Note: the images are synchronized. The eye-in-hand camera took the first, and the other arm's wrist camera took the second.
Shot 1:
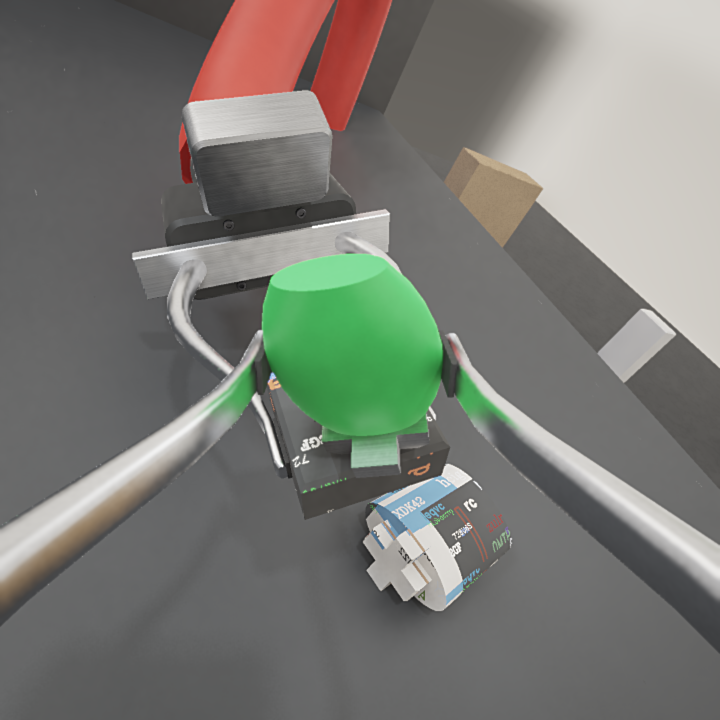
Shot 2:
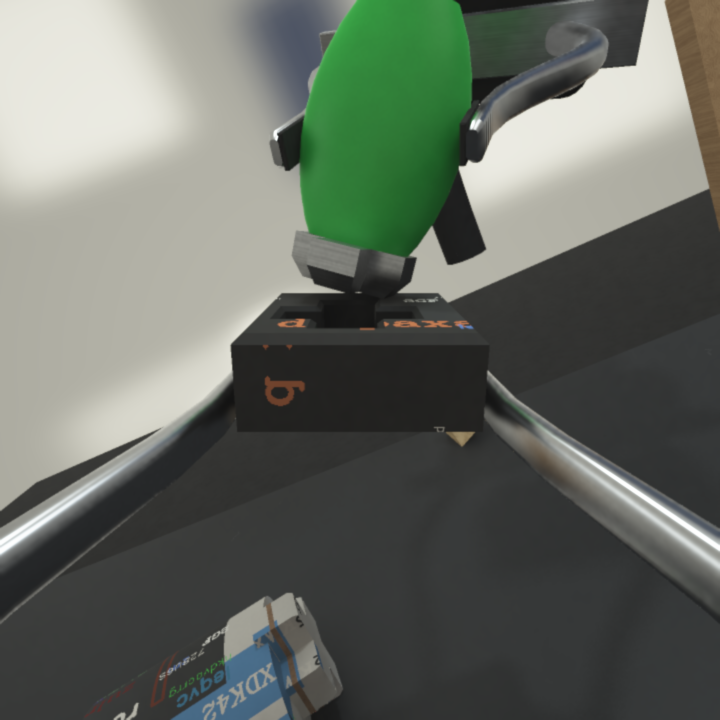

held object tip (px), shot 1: (379, 436)
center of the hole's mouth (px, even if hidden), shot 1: (355, 391)
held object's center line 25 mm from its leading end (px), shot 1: (362, 383)
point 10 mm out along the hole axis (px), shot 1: (355, 368)
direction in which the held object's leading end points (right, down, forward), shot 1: [0.18, 0.61, 0.77]
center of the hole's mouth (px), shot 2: (347, 312)
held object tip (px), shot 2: (348, 286)
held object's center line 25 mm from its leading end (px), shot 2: (372, 175)
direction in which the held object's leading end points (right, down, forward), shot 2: [-0.22, 0.93, 0.29]
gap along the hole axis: 2.5 mm
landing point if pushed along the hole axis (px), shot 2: (348, 296)
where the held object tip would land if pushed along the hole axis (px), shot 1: (379, 441)
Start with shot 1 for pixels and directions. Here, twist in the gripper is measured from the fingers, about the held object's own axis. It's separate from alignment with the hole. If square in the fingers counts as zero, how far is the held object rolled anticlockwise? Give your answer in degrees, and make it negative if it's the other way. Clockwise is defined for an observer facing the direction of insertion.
0
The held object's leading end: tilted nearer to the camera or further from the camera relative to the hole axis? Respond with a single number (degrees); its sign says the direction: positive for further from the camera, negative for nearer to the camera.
5
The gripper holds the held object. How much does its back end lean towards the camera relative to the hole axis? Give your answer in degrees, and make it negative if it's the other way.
5
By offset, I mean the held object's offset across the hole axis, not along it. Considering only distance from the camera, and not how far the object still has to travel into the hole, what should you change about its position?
Move it farther from the camera
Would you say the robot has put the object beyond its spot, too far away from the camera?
No
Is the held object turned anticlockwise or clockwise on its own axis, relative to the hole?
clockwise
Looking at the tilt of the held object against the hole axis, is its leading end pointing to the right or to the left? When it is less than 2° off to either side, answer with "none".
right
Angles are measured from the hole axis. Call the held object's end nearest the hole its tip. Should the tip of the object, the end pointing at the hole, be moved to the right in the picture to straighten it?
No
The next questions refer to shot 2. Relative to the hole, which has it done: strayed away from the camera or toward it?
away
